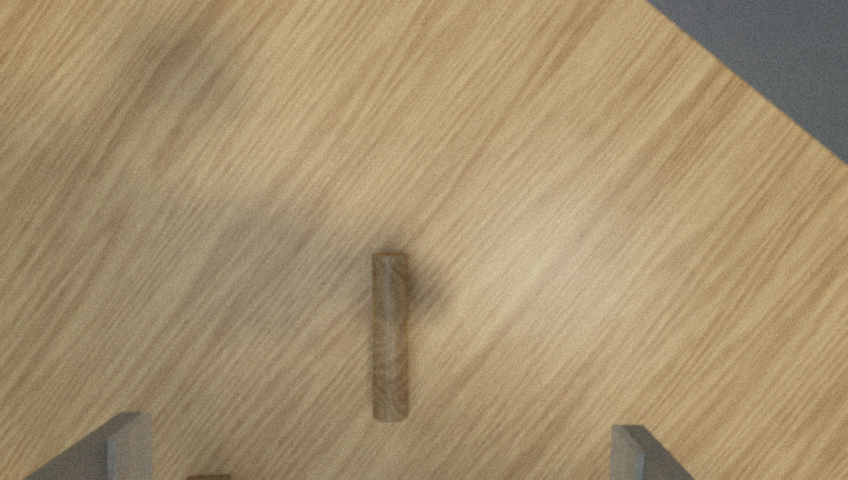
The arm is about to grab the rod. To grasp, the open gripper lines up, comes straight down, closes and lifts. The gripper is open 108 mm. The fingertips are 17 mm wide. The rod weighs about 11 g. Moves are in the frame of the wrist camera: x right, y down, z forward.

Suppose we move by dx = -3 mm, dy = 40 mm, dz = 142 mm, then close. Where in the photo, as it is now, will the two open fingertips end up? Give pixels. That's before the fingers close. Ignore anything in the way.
[286, 421] and [506, 427]

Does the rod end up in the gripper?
Yes

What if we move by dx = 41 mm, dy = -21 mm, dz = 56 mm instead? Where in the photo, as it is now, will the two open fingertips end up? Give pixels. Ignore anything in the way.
[353, 323] and [675, 331]

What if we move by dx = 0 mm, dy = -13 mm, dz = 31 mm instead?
[204, 364] and [574, 374]

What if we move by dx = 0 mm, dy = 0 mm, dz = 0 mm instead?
[153, 448] and [609, 460]
